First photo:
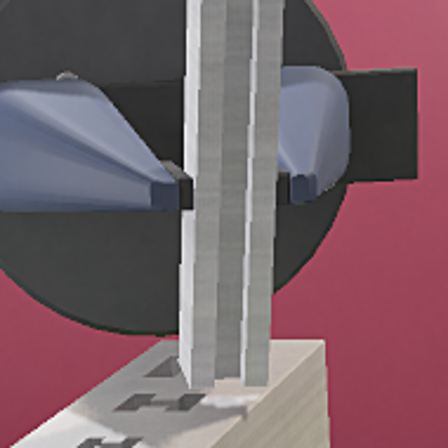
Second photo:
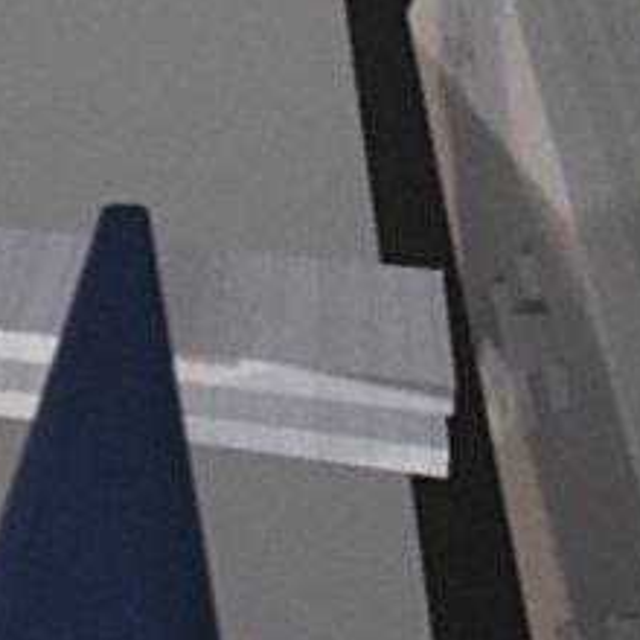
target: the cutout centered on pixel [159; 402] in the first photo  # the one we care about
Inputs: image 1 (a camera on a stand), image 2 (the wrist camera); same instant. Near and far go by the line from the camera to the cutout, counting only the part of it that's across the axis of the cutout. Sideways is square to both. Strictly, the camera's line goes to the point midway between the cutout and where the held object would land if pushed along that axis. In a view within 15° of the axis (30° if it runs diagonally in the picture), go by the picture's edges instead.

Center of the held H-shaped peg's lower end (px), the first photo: (222, 373)
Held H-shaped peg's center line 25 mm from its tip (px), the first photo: (227, 227)
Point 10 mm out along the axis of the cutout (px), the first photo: (156, 343)
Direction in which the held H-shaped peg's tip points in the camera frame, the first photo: [-0.01, 0.93, 0.38]
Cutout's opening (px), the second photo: (526, 337)
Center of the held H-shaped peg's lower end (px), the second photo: (443, 370)
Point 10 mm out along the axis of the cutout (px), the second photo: (413, 336)
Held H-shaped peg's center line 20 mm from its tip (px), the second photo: (239, 346)
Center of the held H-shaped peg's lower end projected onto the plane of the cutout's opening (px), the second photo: (493, 370)
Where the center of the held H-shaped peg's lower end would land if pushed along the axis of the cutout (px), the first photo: (224, 402)
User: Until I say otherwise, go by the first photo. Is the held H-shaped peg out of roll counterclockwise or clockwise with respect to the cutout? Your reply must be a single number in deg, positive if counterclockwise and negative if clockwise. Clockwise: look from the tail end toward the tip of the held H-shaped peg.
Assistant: +24
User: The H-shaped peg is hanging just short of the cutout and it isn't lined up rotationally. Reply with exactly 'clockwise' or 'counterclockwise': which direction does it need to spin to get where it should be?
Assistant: clockwise
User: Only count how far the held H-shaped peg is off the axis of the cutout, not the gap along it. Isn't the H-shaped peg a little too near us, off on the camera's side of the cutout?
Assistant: Yes
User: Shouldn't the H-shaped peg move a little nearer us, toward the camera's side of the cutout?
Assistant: No
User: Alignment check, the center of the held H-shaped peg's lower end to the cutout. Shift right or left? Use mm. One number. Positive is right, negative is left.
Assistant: -10.6
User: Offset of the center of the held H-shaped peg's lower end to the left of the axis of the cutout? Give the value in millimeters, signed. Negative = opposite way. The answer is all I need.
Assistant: -10.6
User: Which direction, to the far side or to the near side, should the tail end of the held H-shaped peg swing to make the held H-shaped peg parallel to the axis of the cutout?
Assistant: Far side
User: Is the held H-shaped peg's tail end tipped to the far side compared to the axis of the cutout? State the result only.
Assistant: No
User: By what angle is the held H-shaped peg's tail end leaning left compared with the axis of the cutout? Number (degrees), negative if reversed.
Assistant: -5
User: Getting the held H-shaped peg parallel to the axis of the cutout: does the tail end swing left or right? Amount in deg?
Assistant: 5 degrees left
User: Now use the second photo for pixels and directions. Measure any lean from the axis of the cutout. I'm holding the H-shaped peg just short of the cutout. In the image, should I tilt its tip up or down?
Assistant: Up
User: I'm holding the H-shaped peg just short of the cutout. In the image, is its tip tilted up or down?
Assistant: Down
